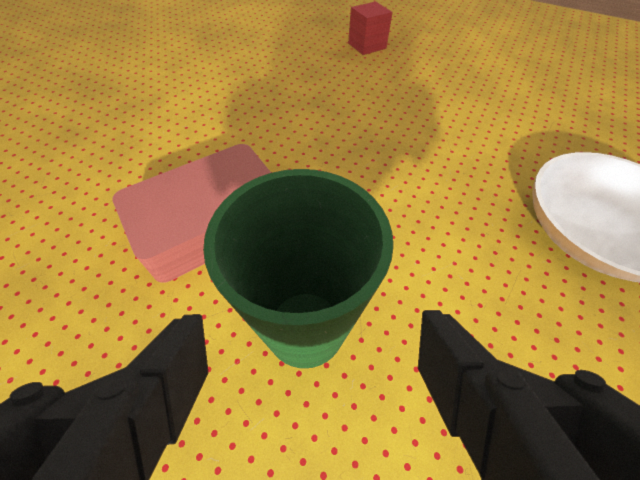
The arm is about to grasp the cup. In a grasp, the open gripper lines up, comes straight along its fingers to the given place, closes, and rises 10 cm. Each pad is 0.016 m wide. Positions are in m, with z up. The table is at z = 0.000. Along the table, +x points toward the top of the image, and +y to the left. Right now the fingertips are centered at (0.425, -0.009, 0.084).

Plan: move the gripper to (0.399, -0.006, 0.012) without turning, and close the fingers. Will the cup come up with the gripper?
No

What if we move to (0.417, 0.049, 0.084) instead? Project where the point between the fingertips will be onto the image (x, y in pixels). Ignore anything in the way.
(102, 368)

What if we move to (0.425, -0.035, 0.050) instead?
(384, 370)

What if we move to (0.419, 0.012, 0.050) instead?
(255, 389)

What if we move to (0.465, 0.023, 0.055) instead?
(240, 267)

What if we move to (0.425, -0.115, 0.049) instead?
(596, 372)

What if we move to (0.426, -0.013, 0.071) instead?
(325, 350)

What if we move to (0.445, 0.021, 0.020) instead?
(253, 341)

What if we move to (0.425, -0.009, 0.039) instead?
(313, 377)
